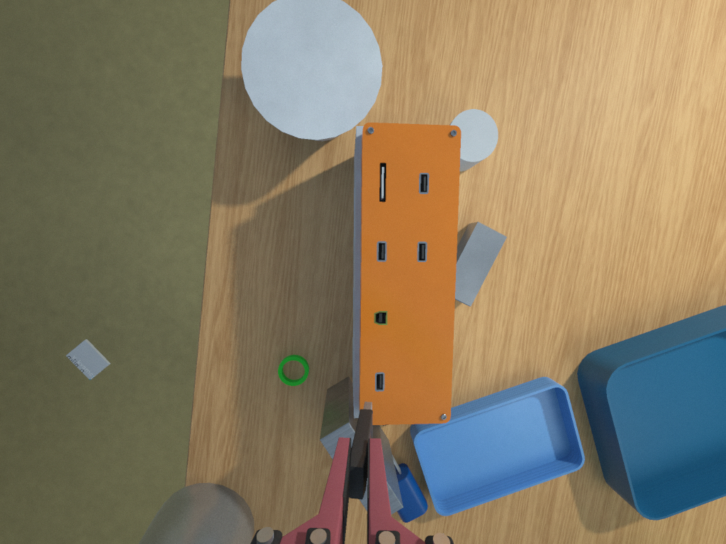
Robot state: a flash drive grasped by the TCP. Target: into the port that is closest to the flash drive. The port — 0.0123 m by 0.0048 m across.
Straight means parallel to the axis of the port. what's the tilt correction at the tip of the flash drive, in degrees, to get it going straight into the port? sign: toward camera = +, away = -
+3°
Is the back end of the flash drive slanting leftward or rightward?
It slants leftward.
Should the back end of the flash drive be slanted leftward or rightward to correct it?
It should be slanted rightward.
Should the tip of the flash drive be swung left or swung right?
It should be swung left.
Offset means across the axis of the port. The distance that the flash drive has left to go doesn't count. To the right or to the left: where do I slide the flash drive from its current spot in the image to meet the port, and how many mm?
To the right, 10.9 mm
